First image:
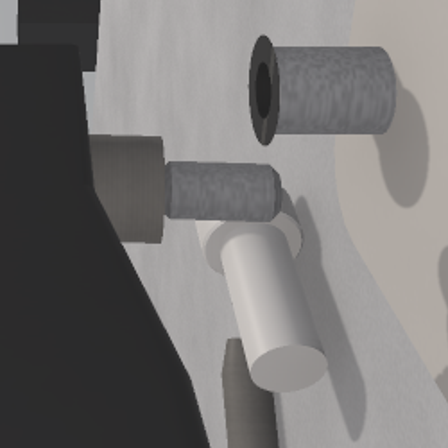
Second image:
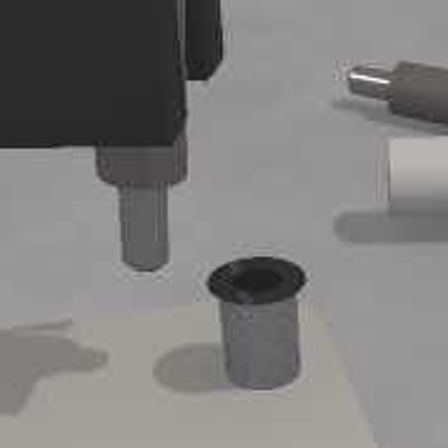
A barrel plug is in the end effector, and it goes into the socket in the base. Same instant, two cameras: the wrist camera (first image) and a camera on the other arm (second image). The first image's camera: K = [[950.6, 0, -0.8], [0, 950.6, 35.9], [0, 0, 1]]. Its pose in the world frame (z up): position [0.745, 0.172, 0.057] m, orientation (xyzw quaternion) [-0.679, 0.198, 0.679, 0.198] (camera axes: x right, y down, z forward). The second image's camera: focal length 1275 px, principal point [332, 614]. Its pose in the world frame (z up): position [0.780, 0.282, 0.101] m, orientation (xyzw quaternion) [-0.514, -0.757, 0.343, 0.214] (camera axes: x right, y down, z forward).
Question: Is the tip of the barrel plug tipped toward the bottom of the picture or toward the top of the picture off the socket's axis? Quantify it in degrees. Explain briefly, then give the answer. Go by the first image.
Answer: Tip at [277, 193]
10 mm back along its center line: [171, 189]
If it were straight, that would be at [172, 193]
The difference has a component of 3.0 px toward the top of the picture
At about 10.63 px/mm, that's 3.0 / 10.63 = 0.3 mm
Its tail end leans asin(0.3 / 10) = 2° that way, so its tip points toward the bottom of the picture
Answer: 2 degrees down
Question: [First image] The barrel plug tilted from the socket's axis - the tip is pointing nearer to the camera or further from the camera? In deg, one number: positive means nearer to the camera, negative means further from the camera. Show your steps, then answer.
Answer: If it were straight, the barrel plug would be seen about 74° from end-on
It's seen about 79° from end-on
Its tail end leans 79 - 74 = 5° further from the camera, so its tip points nearer to the camera
Answer: +5
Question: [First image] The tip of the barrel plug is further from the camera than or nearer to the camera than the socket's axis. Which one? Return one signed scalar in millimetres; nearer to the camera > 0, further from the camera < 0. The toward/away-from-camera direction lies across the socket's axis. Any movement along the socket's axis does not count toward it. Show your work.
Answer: The first image: tip at [277, 193], socket at [263, 90]
The second image: tip at [145, 264], socket at [256, 280]
Let g be the gap along the axis, d the offset away from the first image's camera, and s the offset downward in the first image
s ≈ 10.2 mm
In the first image it looks -1.2 mm out along the axis: 0.96 g + 0.27 d - 0.01 s = -1.2
In the second image it looks -12.9 mm across the axis (right is positive): 0.8 d - 0.6 s = -12.9
Solving: g = 1.2 mm, d = -8.5 mm
Answer: +8.5
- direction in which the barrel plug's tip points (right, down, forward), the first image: [1.00, 0.02, -0.09]
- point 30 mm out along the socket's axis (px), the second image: [236, 8]
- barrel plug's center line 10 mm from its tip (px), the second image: [142, 181]
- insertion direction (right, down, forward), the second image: [0.03, 0.74, 0.67]
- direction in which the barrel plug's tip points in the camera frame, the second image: [-0.06, 0.76, 0.65]
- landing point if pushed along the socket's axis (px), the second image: [147, 275]
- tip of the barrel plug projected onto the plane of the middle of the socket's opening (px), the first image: [291, 193]
